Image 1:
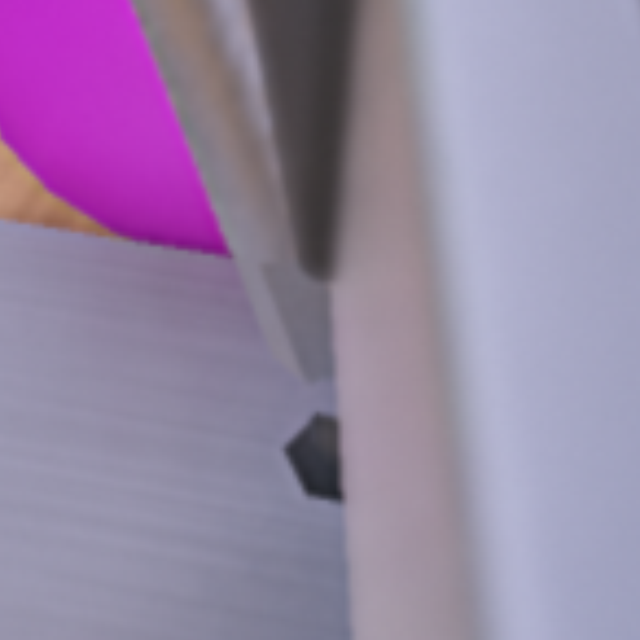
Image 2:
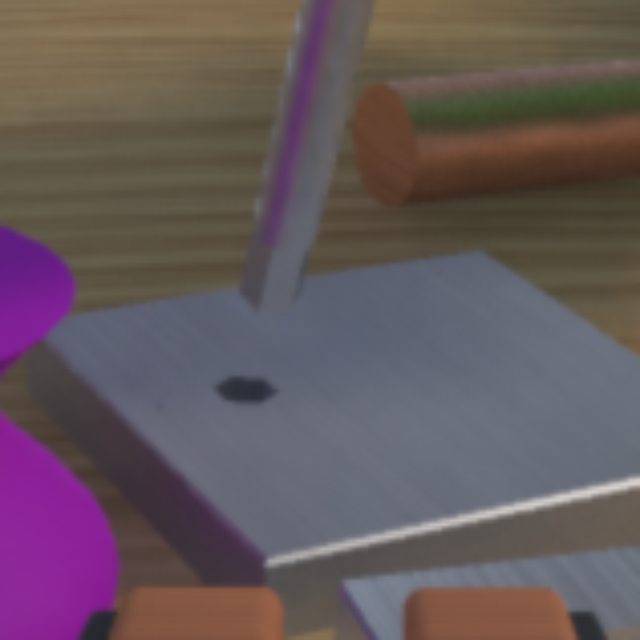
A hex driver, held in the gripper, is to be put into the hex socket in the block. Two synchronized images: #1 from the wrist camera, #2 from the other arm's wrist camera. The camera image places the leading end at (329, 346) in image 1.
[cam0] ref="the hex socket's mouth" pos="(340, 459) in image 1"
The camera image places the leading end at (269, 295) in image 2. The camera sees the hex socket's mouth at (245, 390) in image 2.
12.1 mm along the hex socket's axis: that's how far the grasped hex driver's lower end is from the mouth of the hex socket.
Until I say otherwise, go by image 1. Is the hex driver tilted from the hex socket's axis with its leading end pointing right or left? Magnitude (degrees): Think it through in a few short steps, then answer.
Leading end at (329, 346)
20 mm back along its center line: (230, 89)
If it were straight, that would be at (349, 101)
The difference has a component of 120.5 px left
At about 17.12 px/mm, that's 120.5 / 17.12 = 7.0 mm
Its top leans asin(7.0 / 20) = 20° that way, so its leading end points right
Answer: 20° right
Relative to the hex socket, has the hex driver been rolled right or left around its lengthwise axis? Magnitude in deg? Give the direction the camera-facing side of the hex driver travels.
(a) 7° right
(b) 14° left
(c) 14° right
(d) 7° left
c
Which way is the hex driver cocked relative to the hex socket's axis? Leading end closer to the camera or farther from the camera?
Closer
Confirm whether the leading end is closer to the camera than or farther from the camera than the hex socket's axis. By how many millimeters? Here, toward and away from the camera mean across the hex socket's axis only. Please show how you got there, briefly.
Image 1: leading end at (329, 346), hex socket at (340, 459)
Image 2: leading end at (269, 295), hex socket at (245, 390)
Let g be the gap along the axis, d the offset away from image 1's camera, and s the offset to the right in image 1
s ≈ -1.3 mm
In image 1 it looks 6.3 mm out along the axis: 0.64 g + 0.77 d = 6.3
In image 2 it looks 10.8 mm out along the axis: 0.9 g - 0.21 d + 0.37 s = 10.8
Solving: g = 12.1 mm, d = -1.9 mm
Answer: 1.9 mm closer
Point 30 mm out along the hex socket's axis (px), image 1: (370, 110)
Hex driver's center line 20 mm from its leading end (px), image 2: (300, 160)
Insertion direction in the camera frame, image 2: [-0.08, 0.81, 0.58]
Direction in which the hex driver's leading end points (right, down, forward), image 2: [-0.21, 0.56, 0.80]
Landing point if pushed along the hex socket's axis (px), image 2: (264, 391)
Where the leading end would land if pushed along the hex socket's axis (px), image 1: (319, 478)
